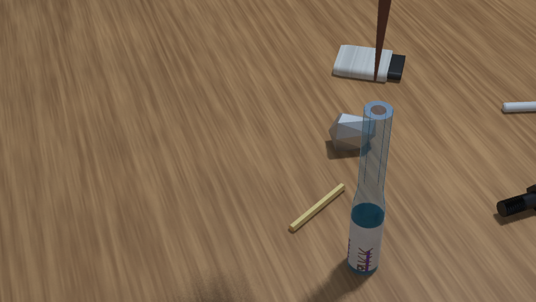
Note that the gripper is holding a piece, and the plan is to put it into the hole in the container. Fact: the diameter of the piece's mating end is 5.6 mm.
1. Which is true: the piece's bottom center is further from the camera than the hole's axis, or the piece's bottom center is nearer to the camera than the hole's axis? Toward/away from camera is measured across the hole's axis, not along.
further
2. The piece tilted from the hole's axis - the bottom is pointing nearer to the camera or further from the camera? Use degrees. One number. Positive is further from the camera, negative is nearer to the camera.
+3.4
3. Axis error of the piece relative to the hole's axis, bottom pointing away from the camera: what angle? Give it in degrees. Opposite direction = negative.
+3.4
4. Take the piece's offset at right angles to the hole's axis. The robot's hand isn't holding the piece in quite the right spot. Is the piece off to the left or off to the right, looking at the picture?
It's off to the left.
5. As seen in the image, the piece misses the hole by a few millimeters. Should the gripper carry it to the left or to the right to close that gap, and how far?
To the right, 2.8 mm
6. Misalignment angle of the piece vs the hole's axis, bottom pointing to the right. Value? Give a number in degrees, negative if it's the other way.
-1.4
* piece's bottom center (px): (374, 80)
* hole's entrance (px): (378, 109)
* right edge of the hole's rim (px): (386, 110)
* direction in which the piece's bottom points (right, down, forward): [0.03, 0.68, 0.73]
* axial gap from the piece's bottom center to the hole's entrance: 14.0 mm
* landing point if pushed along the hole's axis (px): (372, 105)
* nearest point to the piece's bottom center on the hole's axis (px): (381, 84)
